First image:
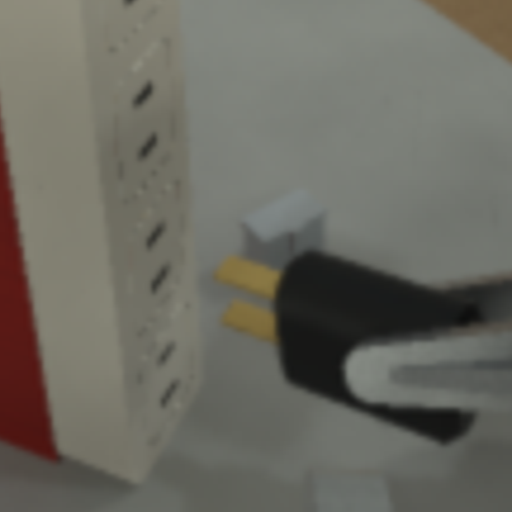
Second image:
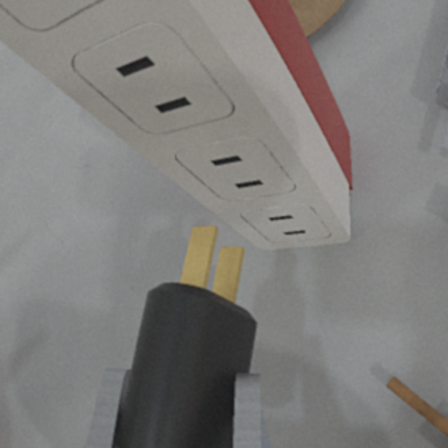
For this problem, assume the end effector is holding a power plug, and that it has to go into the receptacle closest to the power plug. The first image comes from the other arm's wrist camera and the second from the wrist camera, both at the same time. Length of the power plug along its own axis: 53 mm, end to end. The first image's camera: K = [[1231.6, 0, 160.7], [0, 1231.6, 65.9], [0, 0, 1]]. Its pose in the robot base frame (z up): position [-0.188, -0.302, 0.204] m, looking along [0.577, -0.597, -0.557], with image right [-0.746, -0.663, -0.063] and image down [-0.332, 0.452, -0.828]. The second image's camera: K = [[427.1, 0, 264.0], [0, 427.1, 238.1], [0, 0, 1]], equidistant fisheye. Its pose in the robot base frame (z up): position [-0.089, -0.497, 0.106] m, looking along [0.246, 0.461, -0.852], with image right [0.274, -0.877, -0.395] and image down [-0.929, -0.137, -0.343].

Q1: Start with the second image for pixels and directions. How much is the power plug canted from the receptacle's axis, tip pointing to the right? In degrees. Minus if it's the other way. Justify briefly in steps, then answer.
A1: Tip at (220, 237)
30 mm back along its center line: (195, 362)
If it were straight, that would be at (209, 364)
The difference has a component of 14.4 px to the left
At about 4.52 px/mm, that's 14.4 / 4.52 = 3.2 mm
Its tail end leans asin(3.2 / 30) = 6° that way, so its tip points to the right
=> 6

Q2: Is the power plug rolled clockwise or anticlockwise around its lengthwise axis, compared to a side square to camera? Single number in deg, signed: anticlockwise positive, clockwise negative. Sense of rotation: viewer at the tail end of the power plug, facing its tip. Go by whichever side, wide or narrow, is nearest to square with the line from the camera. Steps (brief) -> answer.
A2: Across its tip, its midline runs from (209, 237) to (231, 236)
Square to the camera, that would run from (207, 234) to (233, 239)
So it's rolled about 35° anticlockwise
=> 35

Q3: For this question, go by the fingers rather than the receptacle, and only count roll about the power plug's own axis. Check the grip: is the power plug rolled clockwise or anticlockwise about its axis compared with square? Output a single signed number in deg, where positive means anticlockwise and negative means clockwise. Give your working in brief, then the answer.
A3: Across its tip, its midline runs from (209, 237) to (231, 236)
Square in the fingers, that would run from (207, 235) to (233, 239)
So it's rolled about 26° anticlockwise
=> 26
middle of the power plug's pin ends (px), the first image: (223, 289)
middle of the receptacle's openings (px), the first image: (157, 257)
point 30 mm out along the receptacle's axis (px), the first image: (288, 297)
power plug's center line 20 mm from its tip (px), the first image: (311, 320)
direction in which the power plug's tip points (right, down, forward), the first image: [-0.84, -0.22, 0.50]
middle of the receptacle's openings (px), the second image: (238, 173)
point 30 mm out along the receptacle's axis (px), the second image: (228, 289)
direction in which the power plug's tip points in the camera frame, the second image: [0.15, -0.92, 0.36]
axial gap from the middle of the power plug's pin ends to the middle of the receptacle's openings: 17.1 mm
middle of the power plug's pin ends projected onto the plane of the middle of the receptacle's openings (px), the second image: (226, 174)
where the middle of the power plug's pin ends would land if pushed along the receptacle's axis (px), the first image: (150, 266)
